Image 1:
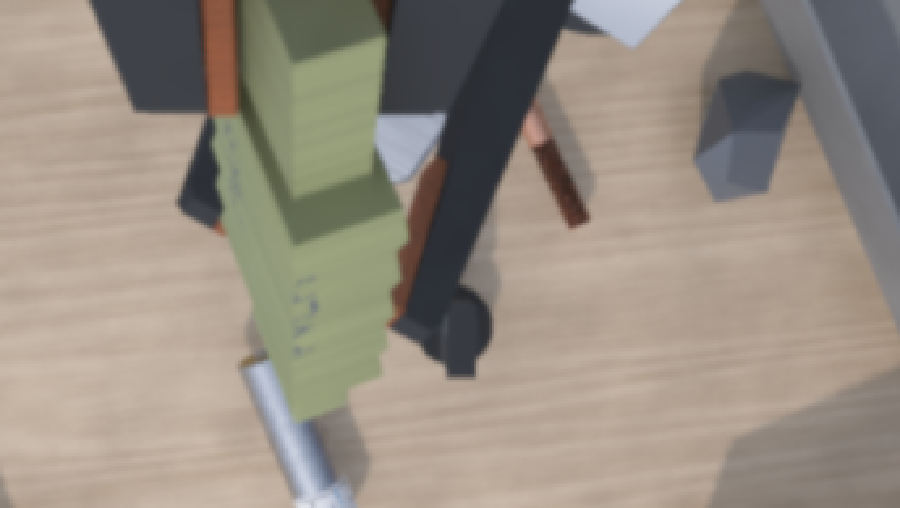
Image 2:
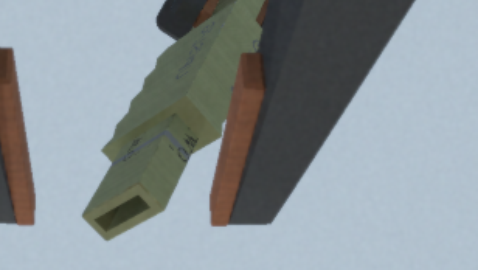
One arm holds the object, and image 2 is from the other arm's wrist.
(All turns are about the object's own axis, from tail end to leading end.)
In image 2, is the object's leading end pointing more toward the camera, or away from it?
toward

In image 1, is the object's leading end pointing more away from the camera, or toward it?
away

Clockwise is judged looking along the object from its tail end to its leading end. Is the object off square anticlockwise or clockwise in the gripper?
anticlockwise
